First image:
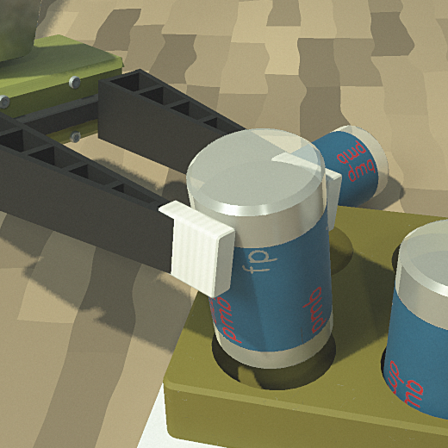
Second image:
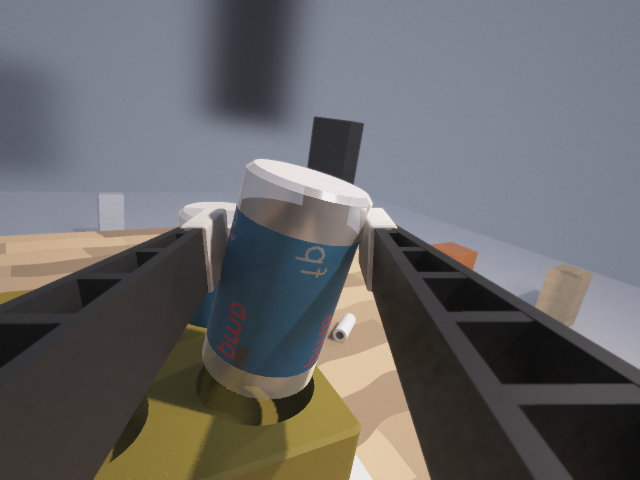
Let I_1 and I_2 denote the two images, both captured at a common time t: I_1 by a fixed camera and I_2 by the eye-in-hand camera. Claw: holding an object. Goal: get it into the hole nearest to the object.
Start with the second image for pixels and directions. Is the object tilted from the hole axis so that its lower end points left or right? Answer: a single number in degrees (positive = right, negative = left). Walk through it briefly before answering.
Lower end at (257, 361)
50 mm back along its center line: (294, 238)
If it were straight, that would be at (271, 233)
The difference has a component of 23.1 px right
At about 3.05 px/mm, that's 23.1 / 3.05 = 7.6 mm
Its rear end leans asin(7.6 / 50) = 9° that way, so its lower end points left
So: -9
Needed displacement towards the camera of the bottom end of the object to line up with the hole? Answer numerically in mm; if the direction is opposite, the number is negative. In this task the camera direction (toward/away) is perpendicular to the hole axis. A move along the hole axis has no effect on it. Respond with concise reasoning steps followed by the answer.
The second image: lower end at (257, 361), hole at (257, 379)
The first image: lower end at (273, 325), hole at (273, 344)
Let g be the gap along the axis, d the offset away from the second image's camera, and s the offset to the right in the second image
s ≈ -0.5 mm
In the second image it looks 6.4 mm out along the axis: 0.78 g + 0.63 d = 6.4
In the first image it looks 6.6 mm out along the axis: 0.73 g - 0.37 d - 0.58 s = 6.6
Solving: g = 8.5 mm, d = -0.3 mm
So: -0.3
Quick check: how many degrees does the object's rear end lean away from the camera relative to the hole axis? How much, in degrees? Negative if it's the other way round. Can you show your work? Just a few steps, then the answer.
Lower end at (257, 361)
50 mm back along its center line: (294, 238)
If it were straight, that would be at (271, 233)
The difference has a component of 0.8 px towards the camera
At about 0.92 px/mm, that's 0.8 / 0.92 = 0.9 mm
Its rear end leans asin(0.9 / 50) = 1° that way, so its lower end points away from the camera
So: -1
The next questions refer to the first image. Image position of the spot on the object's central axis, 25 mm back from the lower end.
(267, 275)
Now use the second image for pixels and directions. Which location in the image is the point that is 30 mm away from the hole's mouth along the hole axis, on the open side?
(264, 309)
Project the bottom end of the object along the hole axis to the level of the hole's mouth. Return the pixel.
(255, 380)
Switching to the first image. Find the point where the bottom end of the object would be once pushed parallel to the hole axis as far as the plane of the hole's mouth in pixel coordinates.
(273, 343)
